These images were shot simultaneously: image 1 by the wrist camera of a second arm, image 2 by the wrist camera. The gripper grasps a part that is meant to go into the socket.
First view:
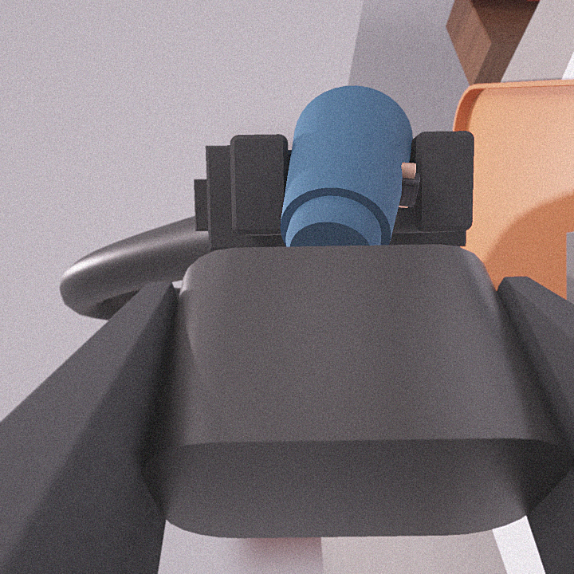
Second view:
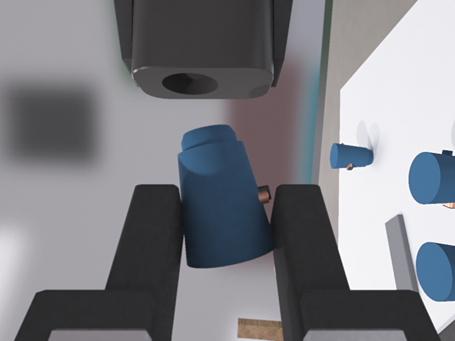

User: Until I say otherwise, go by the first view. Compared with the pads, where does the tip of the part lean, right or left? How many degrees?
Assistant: left, 12 degrees
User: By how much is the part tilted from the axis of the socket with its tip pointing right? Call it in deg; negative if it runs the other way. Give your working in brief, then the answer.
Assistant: Tip at (330, 254)
30 mm back along its center line: (347, 166)
If it were straight, that would be at (320, 169)
The difference has a component of 26.7 px right
At about 4.38 px/mm, that's 26.7 / 4.38 = 6.1 mm
Its tail end leans asin(6.1 / 30) = 12° that way, so its tip points left
Answer: -12
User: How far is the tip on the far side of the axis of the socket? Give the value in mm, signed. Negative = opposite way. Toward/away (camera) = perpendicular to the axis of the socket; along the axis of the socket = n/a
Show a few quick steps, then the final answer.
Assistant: The first view: tip at (330, 254), socket at (302, 314)
The second view: tip at (206, 131), socket at (190, 84)
Let g be the gap along the axis, d the offset away from the first view's camera, and s the offset to the right in the first view
s ≈ 5.5 mm
In the first view it looks 10.9 mm out along the axis: 0.75 g - 0.66 d + 0.03 s = 10.9
In the second view it looks 14.2 mm out along the axis: 0.93 g - 0.37 d - 0.02 s = 14.2
Solving: g = 16.3 mm, d = 2.2 mm
Answer: +2.2
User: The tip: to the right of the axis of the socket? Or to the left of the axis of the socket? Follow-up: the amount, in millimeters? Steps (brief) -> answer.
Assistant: Tip at (330, 254), socket at (302, 314)
Gap along the axis ≈ 16.2 mm
Pushed straight in, it lands at (337, 321)
Its miss has a component of 34.7 px right
Scale that way ≈ 6.27 px/mm
Offset = 34.7 / 6.27 = 5.5 mm
Answer: right, 5.5 mm
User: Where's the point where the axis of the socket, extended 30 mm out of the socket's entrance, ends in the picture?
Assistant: (297, 204)
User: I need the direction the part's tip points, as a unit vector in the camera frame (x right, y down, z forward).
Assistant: [-0.19, 0.72, -0.67]
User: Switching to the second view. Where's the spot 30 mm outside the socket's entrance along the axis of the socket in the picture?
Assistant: (189, 174)
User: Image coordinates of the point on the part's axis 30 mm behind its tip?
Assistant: (225, 222)
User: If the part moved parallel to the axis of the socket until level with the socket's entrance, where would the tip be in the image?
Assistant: (207, 82)
